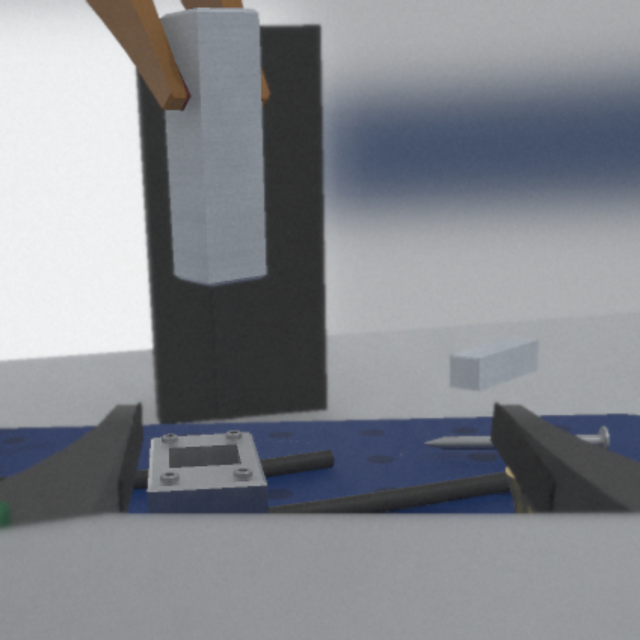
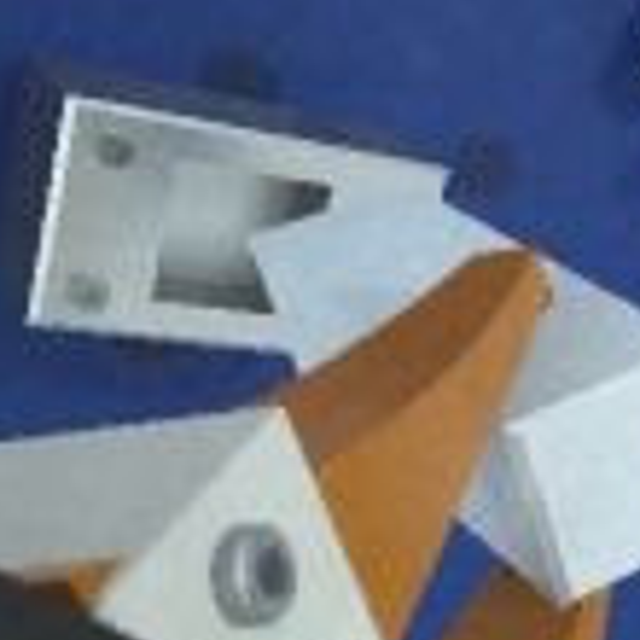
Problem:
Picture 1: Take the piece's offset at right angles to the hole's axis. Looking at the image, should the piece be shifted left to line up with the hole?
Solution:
Yes
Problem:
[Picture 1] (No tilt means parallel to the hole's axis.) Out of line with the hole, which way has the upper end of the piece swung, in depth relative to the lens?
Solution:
Toward the lens
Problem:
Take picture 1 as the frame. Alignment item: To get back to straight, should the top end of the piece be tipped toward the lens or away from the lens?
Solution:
The top end should be tipped 4° away from the lens.
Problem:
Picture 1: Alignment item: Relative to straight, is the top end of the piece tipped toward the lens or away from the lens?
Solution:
The top end is tipped 4° toward the lens.
